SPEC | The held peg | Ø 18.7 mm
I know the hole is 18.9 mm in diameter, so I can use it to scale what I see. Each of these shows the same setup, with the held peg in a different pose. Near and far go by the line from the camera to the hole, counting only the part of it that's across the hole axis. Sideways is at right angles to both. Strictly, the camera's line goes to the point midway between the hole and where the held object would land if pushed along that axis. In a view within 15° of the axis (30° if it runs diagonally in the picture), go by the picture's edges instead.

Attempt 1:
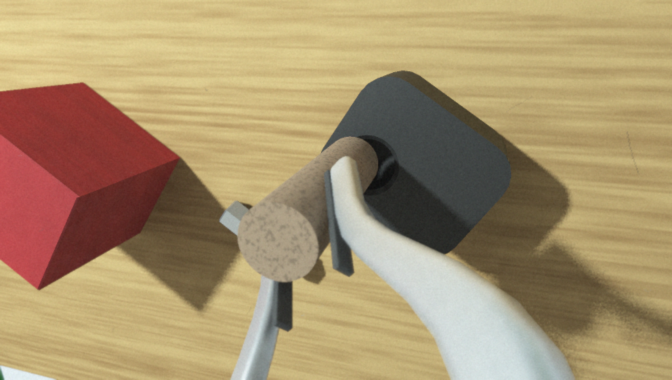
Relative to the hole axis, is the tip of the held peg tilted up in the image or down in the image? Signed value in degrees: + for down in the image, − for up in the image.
-1

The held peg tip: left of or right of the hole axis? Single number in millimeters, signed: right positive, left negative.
-4.7

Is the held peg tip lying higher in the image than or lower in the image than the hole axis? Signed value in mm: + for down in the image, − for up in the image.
-2.0

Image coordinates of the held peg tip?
(351, 163)

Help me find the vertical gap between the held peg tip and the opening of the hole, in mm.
5.0

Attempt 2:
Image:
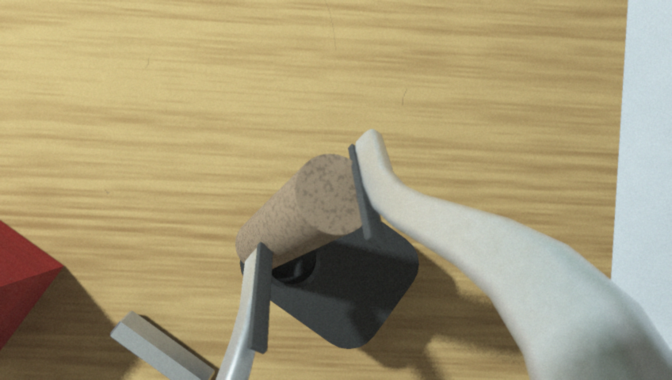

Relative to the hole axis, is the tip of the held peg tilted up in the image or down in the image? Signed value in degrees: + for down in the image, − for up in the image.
17

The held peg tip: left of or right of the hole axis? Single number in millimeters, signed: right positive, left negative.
-9.3

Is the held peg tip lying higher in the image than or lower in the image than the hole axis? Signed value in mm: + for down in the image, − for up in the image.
-7.5

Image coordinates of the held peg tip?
(262, 244)

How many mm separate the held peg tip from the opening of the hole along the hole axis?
Hard to tell from nearly end-on: roughly 5 to 24 mm. A look from the side would help.

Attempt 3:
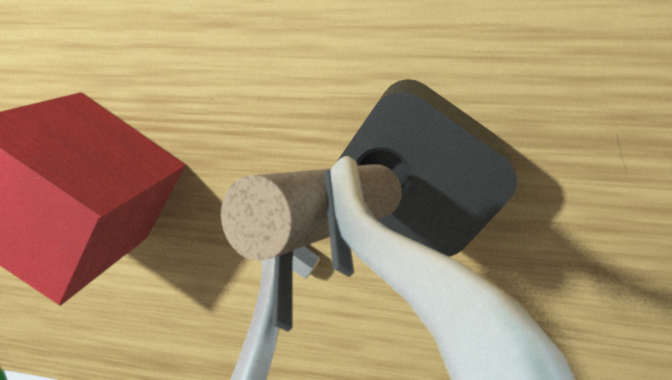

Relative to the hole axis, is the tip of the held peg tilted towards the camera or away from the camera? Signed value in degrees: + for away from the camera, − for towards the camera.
10

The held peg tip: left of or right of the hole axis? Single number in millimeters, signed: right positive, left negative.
0.0

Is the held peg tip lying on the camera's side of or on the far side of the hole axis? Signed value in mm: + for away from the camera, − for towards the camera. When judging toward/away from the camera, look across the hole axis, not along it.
0.0

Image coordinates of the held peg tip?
(375, 191)

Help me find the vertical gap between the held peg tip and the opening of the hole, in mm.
16.1

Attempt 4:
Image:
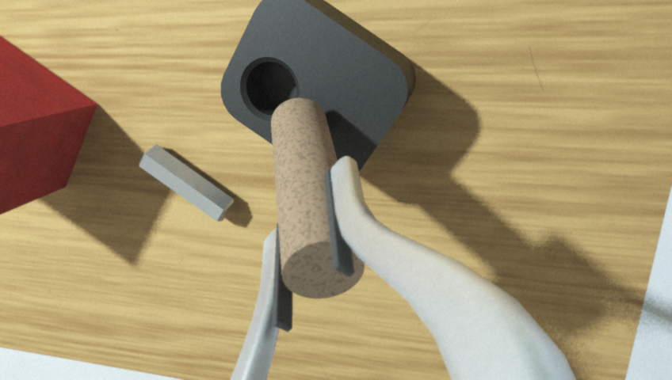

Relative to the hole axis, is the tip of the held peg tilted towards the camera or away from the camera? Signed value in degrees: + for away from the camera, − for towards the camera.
13

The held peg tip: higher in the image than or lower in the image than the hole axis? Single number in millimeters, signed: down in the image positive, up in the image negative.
14.5

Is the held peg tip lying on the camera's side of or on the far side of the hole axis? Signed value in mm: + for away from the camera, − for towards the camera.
-7.3

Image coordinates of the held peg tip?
(298, 123)

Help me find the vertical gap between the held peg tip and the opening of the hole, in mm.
7.2

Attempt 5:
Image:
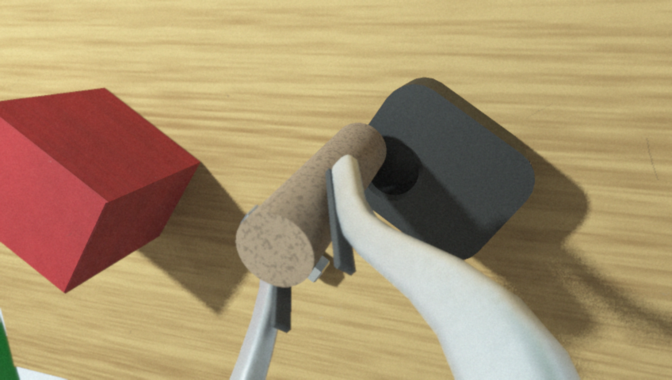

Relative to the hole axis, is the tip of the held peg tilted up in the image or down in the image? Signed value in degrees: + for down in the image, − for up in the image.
-7

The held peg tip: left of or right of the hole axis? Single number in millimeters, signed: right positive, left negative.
-9.9

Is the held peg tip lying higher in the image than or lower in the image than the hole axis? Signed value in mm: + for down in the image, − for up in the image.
-9.9

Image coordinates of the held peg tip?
(359, 149)

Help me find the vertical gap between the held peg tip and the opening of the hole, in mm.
9.8

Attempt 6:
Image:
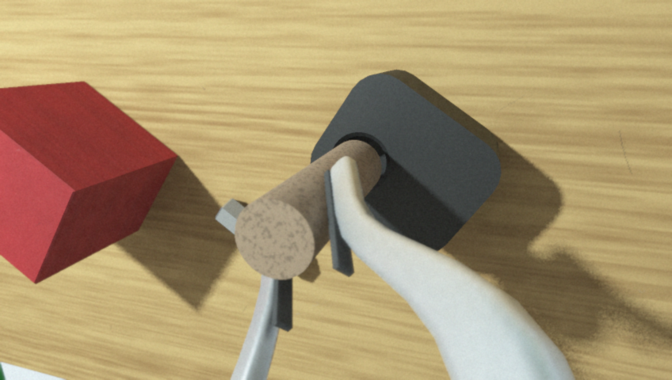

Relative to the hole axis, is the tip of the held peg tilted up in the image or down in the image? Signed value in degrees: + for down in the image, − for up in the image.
0

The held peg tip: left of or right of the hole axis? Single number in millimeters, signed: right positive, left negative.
0.0

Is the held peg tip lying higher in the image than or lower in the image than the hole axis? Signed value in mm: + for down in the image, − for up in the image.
0.0

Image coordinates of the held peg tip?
(355, 166)

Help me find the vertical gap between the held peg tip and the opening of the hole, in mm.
5.8
